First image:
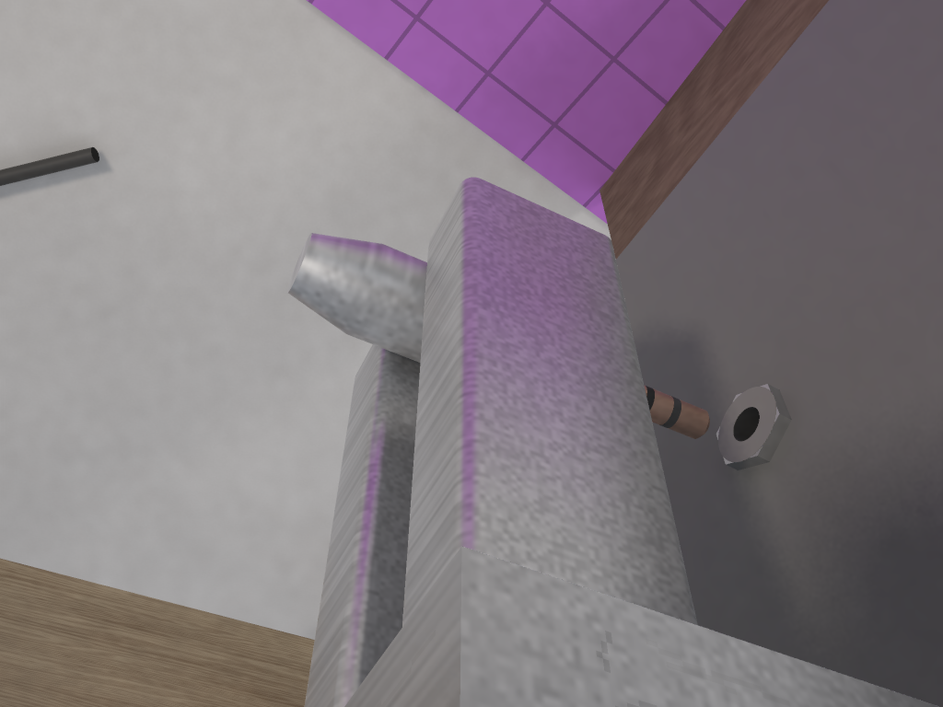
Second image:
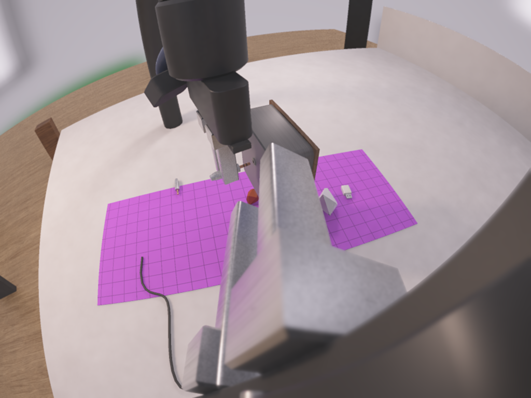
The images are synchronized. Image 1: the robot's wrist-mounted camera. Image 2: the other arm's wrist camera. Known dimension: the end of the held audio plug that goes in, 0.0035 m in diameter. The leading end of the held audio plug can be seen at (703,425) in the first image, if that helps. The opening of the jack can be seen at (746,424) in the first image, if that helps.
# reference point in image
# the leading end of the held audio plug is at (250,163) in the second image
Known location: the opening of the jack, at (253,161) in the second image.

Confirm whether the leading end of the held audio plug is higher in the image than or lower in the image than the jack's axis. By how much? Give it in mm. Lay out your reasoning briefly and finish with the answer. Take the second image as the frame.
Tip at (250,163), jack at (253,161)
Gap along the axis ≈ 4.8 mm
Pushed straight in, it lands at (253,162)
Its miss has a component of 0.7 px down in the image
Scale that way ≈ 0.86 px/mm
Offset = 0.7 / 0.86 = 0.8 mm
Answer: 0.8 mm lower
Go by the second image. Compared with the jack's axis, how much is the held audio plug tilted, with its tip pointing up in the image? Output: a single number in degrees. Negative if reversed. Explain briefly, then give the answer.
Tip at (250,163)
30 mm back along its center line: (225,172)
If it were straight, that would be at (225,170)
The difference has a component of 1.7 px down in the image
At about 0.89 px/mm, that's 1.7 / 0.89 = 1.9 mm
Its rear end leans asin(1.9 / 30) = 4° that way, so its tip points up in the image
Answer: 4
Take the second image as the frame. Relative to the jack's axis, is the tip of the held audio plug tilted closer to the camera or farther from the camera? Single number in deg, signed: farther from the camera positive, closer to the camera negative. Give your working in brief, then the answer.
If it were straight, the held audio plug would be seen about 77° from end-on
It's seen about 74° from end-on
Its rear end leans 77 - 74 = 3° closer to the camera, so its tip points farther from the camera
Answer: 3
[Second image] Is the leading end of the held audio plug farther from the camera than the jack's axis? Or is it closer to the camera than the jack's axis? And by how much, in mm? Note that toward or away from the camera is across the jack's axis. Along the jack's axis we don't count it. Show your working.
The second image: tip at (250,163), jack at (253,161)
The first image: tip at (703,425), jack at (746,424)
Let g be the gap along the axis, d the offset away from the second image's camera, and s the offset downward in the second image
s ≈ 0.8 mm
In the second image it looks 4.2 mm out along the axis: 0.97 g + 0.23 d = 4.2
In the first image it looks 2.4 mm across the axis (down is positive): -0.97 d + 0.23 s = 2.4
Solving: g = 4.9 mm, d = -2.3 mm
Answer: 2.3 mm closer
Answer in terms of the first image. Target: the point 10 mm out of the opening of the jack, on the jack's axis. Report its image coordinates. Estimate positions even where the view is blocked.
(678,389)
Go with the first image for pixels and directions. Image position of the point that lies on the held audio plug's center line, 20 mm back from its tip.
(549,363)
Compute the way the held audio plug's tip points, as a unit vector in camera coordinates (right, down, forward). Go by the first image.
[0.89, 0.36, 0.27]
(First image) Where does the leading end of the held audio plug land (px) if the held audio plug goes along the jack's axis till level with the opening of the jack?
(735,442)
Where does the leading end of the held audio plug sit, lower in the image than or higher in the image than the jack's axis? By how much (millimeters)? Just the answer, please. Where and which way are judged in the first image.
2.4 mm lower
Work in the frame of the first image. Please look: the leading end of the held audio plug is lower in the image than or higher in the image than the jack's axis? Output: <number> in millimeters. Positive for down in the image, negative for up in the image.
2.4
